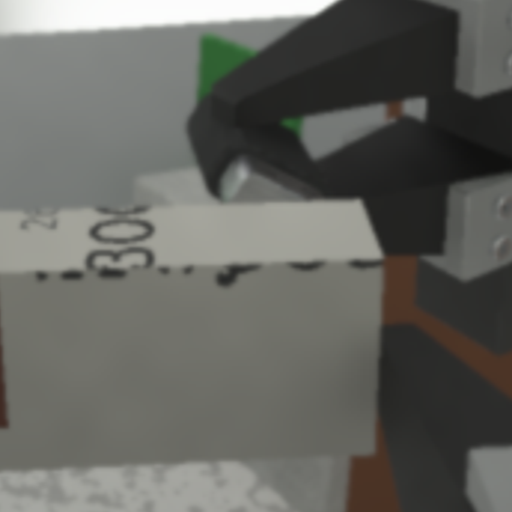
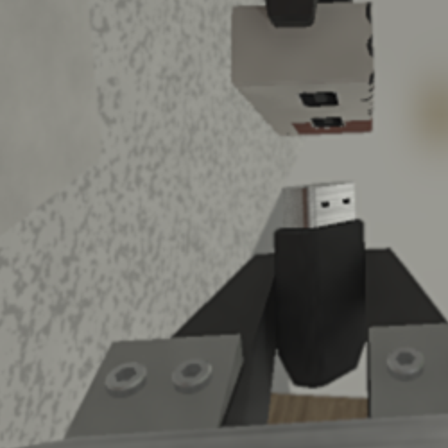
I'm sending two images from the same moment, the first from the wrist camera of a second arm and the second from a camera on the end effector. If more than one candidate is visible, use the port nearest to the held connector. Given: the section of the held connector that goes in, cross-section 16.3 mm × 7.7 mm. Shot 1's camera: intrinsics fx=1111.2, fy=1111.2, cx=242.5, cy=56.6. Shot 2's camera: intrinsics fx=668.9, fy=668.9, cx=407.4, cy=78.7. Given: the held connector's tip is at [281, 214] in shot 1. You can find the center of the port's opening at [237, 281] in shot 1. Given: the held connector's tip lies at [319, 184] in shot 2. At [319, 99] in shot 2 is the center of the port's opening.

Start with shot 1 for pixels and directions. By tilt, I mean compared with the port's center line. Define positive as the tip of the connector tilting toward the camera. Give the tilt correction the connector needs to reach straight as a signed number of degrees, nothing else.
2
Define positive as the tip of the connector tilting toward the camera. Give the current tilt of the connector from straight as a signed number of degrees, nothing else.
-2
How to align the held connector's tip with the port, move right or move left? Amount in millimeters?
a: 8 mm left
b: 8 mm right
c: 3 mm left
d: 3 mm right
a
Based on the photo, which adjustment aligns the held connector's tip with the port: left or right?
Left
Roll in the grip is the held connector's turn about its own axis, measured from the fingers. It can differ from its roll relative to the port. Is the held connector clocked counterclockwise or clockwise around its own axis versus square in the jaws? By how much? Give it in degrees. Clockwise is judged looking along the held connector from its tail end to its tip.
32° counterclockwise
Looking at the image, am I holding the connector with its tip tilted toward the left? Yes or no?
No
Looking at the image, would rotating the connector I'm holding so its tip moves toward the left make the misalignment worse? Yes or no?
No
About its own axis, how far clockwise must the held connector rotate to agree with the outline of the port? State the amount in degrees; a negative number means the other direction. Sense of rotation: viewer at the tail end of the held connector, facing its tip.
+32
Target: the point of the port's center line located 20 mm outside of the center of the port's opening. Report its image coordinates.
[227, 212]
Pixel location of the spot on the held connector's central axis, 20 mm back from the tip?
[254, 158]
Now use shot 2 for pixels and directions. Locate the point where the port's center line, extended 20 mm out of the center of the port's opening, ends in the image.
[321, 194]
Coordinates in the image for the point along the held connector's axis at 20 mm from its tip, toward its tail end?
[323, 289]
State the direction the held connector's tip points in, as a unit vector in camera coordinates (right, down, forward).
[-0.05, -0.99, 0.11]
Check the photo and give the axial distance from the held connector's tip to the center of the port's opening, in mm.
19
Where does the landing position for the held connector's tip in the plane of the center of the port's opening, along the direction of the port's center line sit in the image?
[317, 92]
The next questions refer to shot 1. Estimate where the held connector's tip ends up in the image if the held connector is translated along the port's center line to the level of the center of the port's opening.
[296, 278]
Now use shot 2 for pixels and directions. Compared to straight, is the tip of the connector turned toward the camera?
Yes
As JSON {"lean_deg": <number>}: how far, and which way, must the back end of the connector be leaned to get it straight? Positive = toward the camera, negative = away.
{"lean_deg": 6}
